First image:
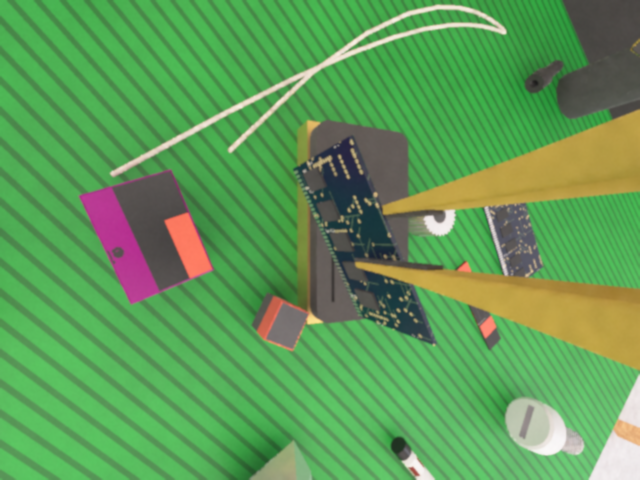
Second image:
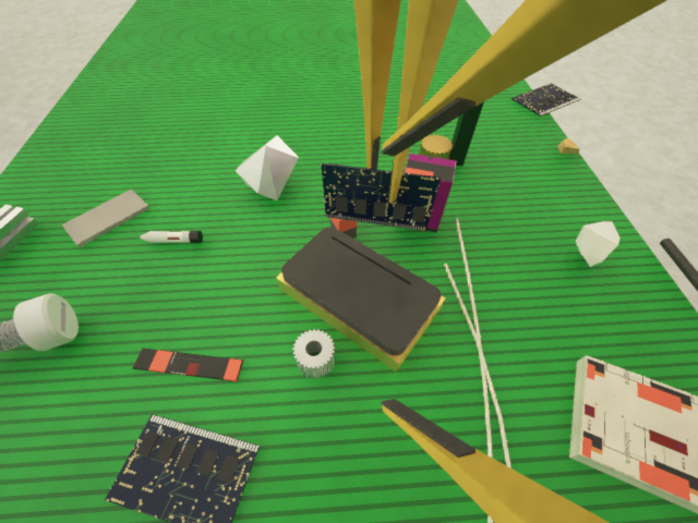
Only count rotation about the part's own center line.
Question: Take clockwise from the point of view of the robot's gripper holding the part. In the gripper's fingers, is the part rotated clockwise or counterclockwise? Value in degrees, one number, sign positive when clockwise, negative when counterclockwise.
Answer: -27
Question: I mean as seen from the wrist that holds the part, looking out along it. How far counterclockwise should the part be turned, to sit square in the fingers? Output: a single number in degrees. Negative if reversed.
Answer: -27
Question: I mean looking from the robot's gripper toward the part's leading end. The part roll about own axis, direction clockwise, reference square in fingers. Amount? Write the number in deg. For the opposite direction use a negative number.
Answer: -27
